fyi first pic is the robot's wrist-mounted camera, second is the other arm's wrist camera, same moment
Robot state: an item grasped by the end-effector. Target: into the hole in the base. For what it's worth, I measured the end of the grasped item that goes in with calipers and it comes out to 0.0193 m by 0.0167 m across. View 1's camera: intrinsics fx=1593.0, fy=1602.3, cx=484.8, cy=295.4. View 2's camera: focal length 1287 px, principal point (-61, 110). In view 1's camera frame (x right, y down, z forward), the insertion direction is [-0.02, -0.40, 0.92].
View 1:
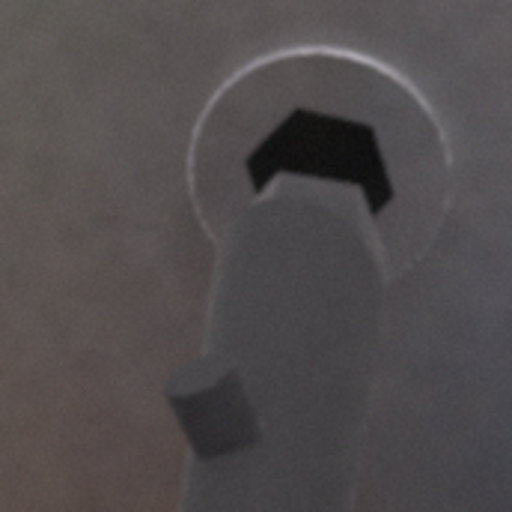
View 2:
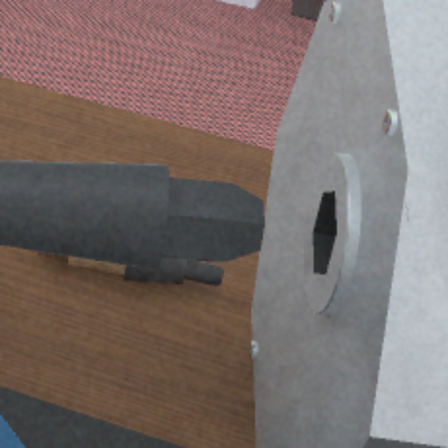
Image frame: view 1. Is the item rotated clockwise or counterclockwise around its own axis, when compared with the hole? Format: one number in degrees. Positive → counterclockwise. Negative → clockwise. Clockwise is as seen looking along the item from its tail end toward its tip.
3
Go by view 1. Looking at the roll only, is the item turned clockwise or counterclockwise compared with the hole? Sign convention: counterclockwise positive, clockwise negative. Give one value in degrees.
3
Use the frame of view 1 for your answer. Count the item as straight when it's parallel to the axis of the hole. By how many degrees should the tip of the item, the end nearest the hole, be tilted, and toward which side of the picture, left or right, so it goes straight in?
2° to the right
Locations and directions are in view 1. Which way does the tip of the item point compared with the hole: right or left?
Left
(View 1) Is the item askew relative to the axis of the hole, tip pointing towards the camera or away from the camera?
towards
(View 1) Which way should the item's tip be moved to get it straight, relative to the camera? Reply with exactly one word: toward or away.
away
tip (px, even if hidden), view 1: (312, 219)
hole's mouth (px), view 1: (319, 178)
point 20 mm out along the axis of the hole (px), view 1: (306, 233)
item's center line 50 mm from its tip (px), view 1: (279, 424)
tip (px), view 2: (259, 226)
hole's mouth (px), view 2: (324, 232)
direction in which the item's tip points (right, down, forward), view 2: [0.99, 0.09, -0.07]
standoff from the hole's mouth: 13.8 mm
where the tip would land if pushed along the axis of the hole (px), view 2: (323, 235)
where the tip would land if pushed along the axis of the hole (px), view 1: (321, 182)
